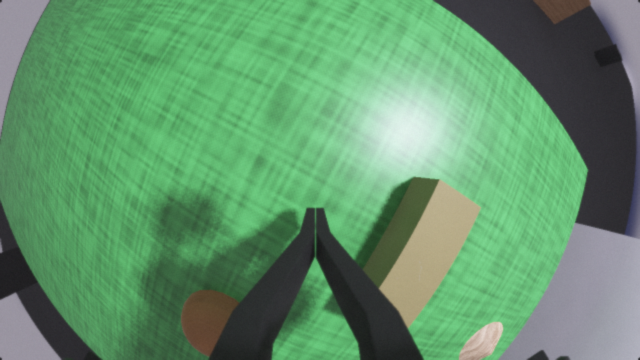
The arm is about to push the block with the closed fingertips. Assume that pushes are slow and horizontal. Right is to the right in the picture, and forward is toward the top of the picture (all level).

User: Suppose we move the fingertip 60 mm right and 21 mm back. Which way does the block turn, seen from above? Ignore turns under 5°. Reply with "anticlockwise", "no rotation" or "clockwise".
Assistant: clockwise

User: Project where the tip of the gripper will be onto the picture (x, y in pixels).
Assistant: [423, 253]

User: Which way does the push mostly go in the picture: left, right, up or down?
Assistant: right

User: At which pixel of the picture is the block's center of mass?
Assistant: [410, 259]

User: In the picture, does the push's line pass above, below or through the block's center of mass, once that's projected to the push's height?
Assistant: Above it
